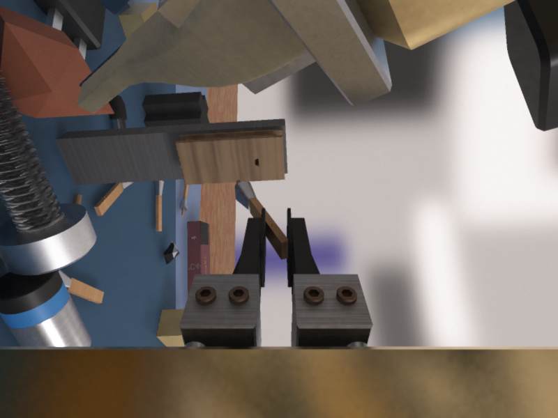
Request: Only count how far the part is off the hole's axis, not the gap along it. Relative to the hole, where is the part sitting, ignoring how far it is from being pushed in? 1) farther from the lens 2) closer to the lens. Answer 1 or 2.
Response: 1
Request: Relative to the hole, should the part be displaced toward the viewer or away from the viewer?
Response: Toward the viewer
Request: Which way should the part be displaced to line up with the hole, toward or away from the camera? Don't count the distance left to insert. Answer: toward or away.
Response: toward
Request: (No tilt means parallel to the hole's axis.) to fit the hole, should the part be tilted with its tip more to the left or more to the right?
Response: right
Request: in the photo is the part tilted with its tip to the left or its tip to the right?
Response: left
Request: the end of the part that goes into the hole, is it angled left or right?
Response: left
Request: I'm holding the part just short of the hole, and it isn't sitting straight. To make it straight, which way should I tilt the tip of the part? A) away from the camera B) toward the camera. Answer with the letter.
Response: B
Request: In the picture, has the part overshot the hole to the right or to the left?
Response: It has overshot to the left.
